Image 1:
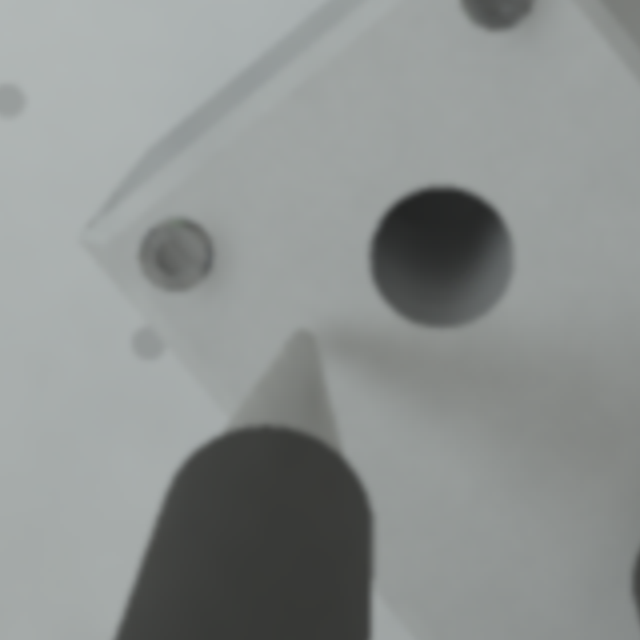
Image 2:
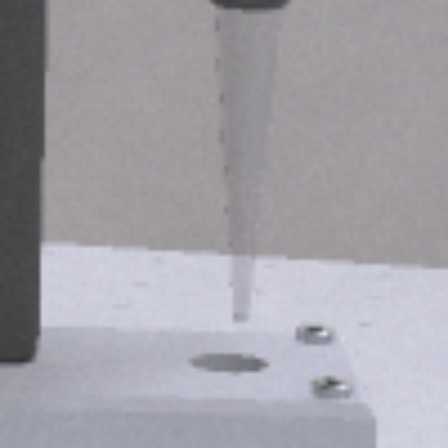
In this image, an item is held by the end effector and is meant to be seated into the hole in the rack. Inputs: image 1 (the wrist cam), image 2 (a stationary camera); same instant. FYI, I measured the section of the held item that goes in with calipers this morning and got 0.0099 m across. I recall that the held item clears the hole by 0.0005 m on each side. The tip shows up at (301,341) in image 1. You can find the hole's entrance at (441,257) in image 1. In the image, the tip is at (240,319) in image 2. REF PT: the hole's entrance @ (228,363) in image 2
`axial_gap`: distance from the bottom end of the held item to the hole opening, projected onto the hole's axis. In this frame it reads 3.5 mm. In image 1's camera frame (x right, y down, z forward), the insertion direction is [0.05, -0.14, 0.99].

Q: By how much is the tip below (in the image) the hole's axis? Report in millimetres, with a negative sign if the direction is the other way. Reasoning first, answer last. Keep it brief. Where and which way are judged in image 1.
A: Tip at (301,341), hole at (441,257)
Gap along the axis ≈ 3.5 mm
Pushed straight in, it lands at (303,331)
Its miss has a component of 75.3 px down in the image
Scale that way ≈ 13.19 px/mm
Offset = 75.3 / 13.19 = 5.7 mm
Final answer: 5.7
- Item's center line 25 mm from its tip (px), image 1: (285,432)
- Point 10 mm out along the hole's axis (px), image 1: (444,284)
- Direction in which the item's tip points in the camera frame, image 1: [0.05, -0.14, 0.99]
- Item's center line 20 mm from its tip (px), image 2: (244,176)
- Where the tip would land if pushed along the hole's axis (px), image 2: (240,343)
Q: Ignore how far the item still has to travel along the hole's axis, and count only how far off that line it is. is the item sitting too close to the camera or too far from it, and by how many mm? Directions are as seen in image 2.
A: too far from the camera, 11.6 mm
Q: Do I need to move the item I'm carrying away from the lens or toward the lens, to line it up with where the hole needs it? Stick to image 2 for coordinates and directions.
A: I need to move it toward the lens.
